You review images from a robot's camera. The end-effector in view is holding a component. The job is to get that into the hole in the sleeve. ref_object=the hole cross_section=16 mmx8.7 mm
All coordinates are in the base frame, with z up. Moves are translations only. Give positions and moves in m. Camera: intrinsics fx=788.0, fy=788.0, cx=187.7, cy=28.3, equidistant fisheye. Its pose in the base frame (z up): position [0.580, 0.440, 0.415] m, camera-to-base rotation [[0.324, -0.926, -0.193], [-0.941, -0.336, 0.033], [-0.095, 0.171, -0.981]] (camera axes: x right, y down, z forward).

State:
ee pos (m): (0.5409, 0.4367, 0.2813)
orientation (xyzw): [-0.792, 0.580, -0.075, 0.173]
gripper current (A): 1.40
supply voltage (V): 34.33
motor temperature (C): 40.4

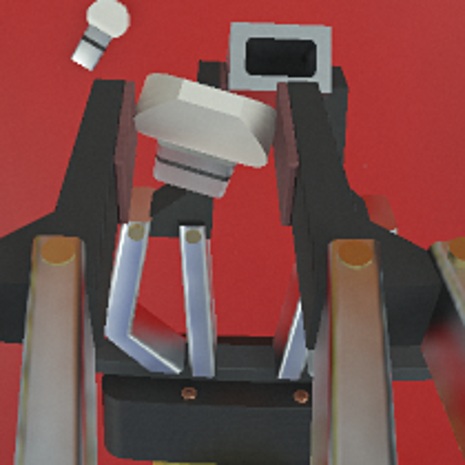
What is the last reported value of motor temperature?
40.4 C

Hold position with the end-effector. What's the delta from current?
(0.0000, 0.0000, 0.0000)
